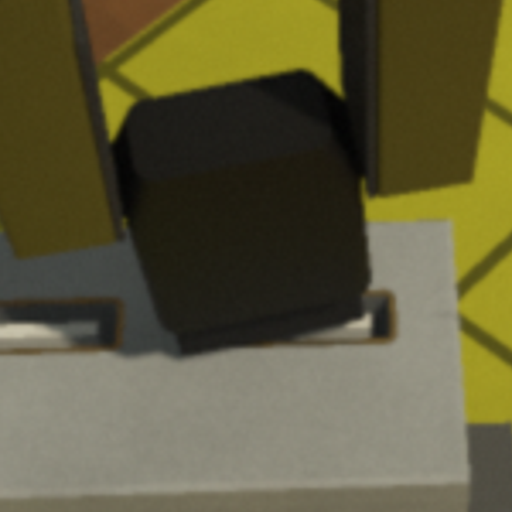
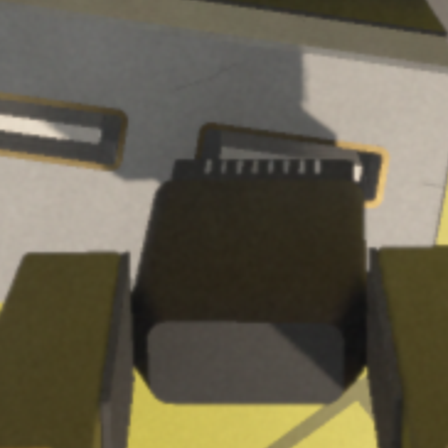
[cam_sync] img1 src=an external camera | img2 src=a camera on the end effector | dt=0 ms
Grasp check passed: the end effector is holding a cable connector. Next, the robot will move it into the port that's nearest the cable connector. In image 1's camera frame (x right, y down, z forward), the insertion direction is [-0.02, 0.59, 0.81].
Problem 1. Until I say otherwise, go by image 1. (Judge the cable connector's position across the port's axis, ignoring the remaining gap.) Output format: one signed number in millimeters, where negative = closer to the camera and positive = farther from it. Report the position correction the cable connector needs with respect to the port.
1.5

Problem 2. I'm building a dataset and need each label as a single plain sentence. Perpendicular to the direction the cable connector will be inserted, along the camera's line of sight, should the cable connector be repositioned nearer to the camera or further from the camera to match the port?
It should be repositioned further from the camera.

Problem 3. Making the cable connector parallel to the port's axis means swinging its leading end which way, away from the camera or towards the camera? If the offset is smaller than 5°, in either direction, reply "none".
towards

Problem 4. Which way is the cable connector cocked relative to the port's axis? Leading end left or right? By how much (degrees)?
right, 3°

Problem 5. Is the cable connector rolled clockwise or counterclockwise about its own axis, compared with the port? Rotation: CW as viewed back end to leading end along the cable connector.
counterclockwise
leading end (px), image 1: (269, 317)
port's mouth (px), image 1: (297, 318)
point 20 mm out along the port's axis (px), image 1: (290, 209)
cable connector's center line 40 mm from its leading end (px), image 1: (230, 134)
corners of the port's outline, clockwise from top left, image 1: (204, 299), (389, 294), (391, 338), (203, 343)
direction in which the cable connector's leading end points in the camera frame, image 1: [0.02, 0.44, 0.90]
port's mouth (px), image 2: (291, 165)
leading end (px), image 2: (264, 181)
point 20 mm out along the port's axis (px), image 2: (299, 214)
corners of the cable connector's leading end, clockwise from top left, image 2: (174, 158), (353, 158), (353, 203), (175, 203)
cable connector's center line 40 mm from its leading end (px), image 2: (246, 354)
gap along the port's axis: 2.7 mm
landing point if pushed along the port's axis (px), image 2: (263, 174)
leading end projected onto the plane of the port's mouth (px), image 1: (270, 331)

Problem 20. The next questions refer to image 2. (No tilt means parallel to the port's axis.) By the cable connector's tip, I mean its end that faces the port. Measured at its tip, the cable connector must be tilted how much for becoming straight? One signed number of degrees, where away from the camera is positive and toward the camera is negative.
+9°
